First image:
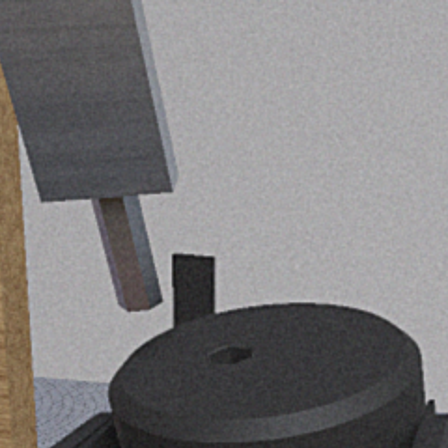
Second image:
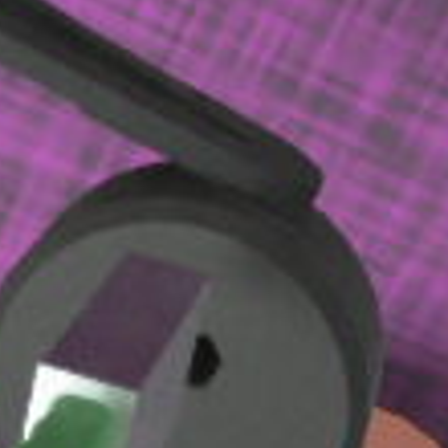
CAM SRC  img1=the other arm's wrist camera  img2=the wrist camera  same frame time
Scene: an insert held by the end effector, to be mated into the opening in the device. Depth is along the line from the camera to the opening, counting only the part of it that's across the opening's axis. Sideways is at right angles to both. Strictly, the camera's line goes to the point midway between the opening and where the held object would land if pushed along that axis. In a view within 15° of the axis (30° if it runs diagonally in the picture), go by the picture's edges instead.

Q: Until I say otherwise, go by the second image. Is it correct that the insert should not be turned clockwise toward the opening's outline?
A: No
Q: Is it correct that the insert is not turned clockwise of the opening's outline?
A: Yes
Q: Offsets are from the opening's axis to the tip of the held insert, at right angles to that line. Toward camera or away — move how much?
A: 8.2 mm away from the camera.
